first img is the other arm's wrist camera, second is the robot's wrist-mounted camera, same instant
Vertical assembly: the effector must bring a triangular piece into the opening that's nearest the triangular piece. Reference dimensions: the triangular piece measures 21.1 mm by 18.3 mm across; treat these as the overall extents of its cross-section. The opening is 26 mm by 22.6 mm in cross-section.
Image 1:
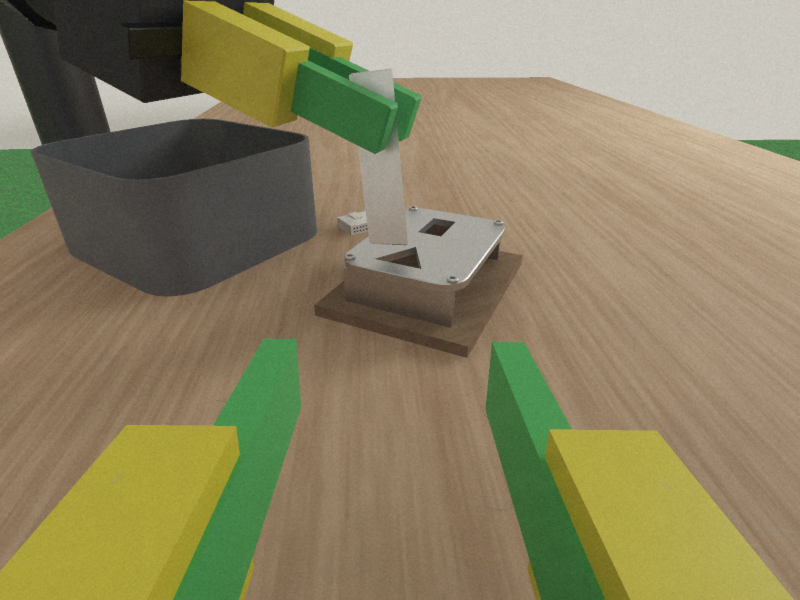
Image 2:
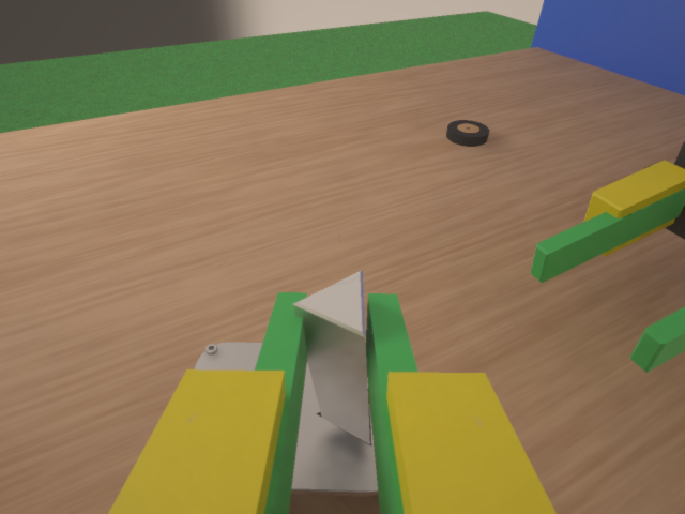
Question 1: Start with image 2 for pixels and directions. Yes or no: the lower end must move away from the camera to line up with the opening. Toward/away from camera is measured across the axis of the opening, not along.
Yes
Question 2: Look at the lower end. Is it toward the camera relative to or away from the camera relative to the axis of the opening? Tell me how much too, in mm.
5.6 mm toward
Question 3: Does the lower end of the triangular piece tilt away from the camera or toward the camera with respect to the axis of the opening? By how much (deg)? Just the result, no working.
8° away
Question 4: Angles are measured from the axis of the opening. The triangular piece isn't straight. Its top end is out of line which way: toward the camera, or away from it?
toward
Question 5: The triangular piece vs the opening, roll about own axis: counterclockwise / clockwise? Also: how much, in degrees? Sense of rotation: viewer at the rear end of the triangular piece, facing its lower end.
1° counterclockwise
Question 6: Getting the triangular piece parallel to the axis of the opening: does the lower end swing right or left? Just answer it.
Left
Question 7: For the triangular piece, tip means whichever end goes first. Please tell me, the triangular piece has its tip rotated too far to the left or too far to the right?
Too far to the right.
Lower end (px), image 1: (393, 241)
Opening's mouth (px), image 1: (403, 257)
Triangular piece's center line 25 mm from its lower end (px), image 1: (388, 191)
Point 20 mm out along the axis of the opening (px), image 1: (404, 220)
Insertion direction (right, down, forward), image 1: [0.00, 0.86, 0.51]
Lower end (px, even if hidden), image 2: (353, 417)
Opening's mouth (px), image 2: (352, 414)
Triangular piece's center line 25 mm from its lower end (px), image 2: (350, 389)
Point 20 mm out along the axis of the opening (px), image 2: (354, 387)
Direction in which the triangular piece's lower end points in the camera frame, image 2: [0.06, 0.66, 0.75]
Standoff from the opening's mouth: 8.0 mm
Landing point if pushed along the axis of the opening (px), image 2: (352, 427)
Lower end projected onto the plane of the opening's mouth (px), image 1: (393, 255)
